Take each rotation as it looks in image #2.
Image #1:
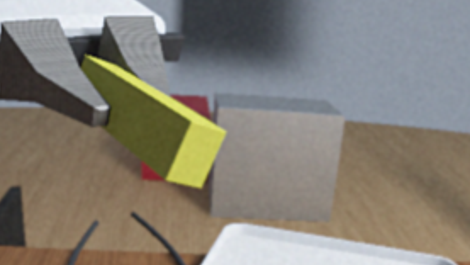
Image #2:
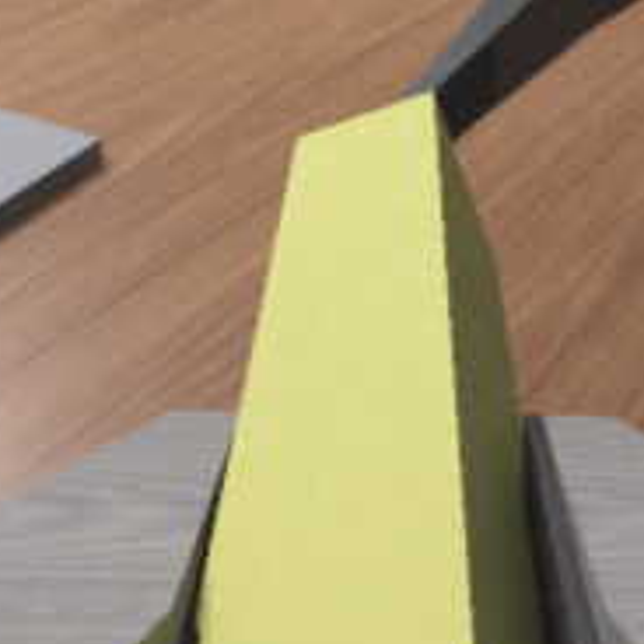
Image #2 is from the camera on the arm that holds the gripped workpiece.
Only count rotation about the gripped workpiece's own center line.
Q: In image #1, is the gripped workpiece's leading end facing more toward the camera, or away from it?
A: toward
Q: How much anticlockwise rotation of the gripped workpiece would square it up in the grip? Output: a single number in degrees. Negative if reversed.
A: -21
